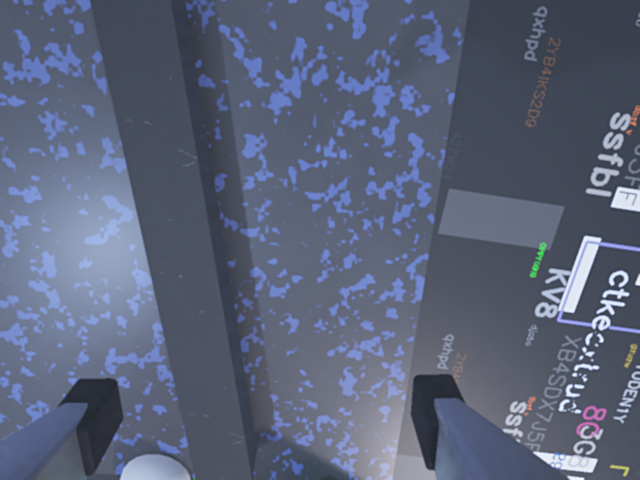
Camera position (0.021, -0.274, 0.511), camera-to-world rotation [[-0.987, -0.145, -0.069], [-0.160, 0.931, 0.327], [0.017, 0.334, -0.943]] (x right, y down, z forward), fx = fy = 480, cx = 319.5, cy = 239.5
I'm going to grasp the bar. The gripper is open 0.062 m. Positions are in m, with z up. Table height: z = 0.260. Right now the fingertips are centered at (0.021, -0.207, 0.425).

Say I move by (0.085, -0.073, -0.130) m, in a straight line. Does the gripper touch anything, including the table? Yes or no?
No
